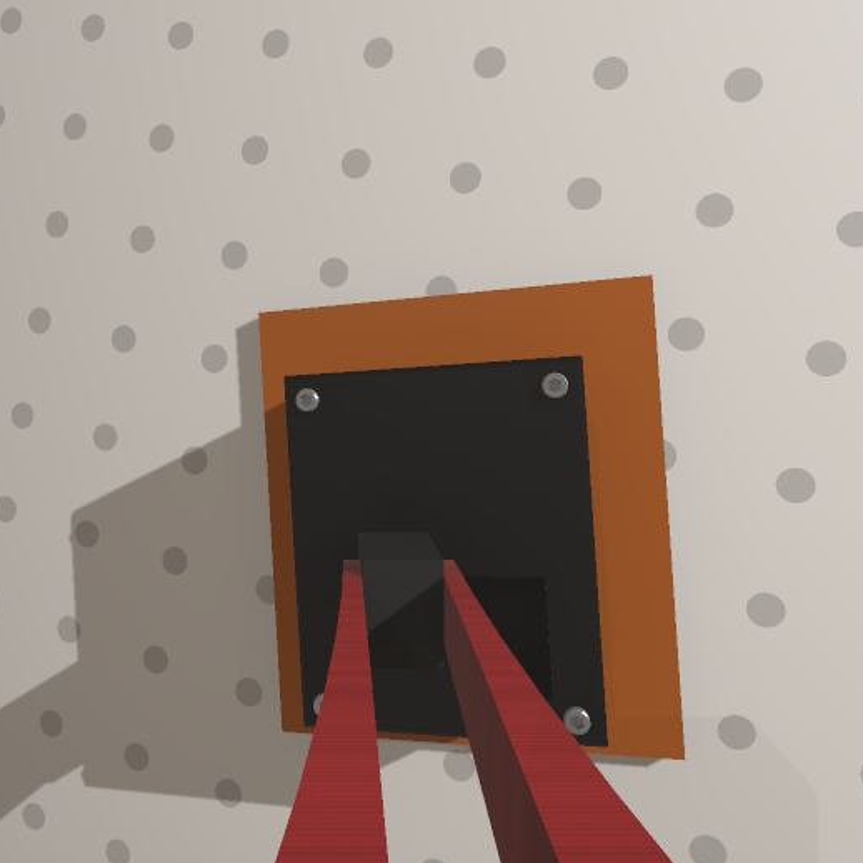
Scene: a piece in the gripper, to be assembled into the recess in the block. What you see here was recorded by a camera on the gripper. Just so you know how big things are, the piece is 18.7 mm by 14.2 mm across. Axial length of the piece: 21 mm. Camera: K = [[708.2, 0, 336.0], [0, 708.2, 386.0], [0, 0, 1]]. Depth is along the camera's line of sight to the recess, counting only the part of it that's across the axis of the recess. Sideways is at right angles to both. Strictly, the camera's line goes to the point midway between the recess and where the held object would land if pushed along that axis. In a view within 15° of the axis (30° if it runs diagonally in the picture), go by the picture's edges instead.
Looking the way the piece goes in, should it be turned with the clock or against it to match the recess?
Against it
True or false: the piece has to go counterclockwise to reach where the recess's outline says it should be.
True.
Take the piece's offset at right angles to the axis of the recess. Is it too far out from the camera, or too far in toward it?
Too far in toward the camera, 2.6 mm.
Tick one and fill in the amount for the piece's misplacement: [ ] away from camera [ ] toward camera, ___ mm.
Toward camera, 2.6 mm
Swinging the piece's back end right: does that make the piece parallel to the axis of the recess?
no
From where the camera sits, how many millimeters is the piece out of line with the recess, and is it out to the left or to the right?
23.3 mm, to the left
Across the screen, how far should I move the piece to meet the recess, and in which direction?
23.3 mm to the right
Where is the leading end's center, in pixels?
(392, 578)
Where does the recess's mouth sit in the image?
(498, 637)
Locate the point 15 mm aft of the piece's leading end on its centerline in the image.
(399, 602)
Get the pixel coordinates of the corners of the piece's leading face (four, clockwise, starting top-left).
(357, 532), (427, 532), (427, 624), (357, 624)
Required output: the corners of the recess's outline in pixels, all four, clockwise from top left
(446, 576), (545, 577), (553, 700), (453, 695)
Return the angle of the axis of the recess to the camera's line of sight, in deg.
18.9
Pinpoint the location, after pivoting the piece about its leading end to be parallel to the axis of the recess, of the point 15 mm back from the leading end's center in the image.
(377, 599)
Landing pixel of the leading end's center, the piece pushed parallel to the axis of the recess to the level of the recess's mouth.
(394, 575)
